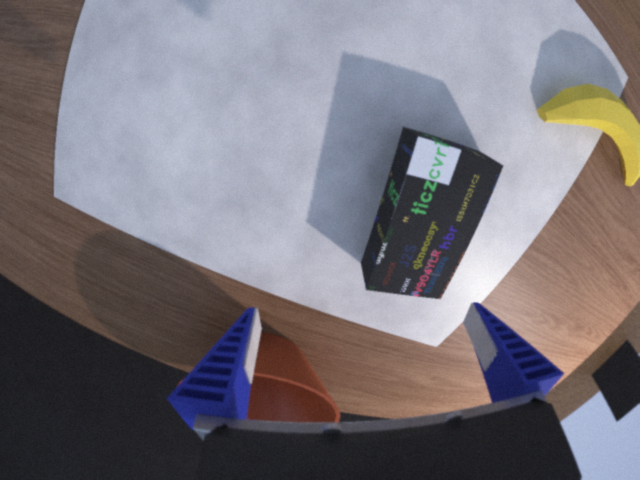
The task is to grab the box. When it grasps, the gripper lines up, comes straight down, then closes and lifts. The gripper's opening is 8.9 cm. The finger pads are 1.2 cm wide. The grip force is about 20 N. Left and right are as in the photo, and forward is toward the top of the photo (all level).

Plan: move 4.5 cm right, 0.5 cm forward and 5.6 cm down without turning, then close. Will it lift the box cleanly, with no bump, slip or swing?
No.

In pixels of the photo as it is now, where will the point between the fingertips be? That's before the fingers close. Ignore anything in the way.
(433, 237)
